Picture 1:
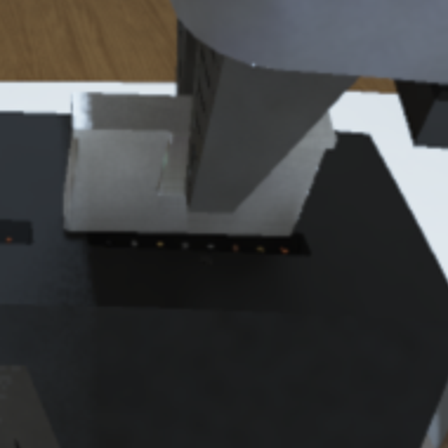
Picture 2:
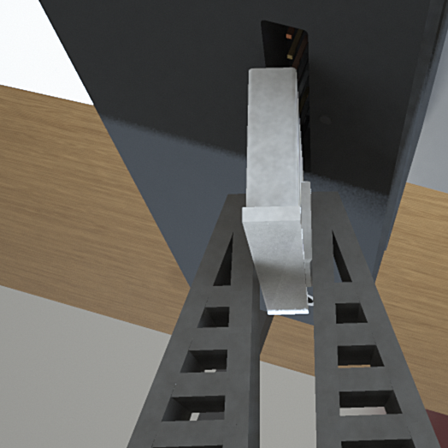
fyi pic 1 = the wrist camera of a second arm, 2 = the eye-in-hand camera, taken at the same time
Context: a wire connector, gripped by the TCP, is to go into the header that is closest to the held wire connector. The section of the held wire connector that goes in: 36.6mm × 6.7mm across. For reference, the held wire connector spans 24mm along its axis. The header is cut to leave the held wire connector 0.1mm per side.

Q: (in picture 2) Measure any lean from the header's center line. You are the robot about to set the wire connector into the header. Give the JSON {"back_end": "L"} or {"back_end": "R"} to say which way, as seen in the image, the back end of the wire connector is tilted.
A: {"back_end": "R"}
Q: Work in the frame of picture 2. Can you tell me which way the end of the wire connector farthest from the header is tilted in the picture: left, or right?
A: Right
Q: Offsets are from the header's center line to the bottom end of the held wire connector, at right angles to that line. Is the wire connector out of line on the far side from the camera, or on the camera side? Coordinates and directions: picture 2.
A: On the far side from the camera, 4.0 mm.
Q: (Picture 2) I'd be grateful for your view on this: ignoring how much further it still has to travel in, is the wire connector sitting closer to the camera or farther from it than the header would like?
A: farther
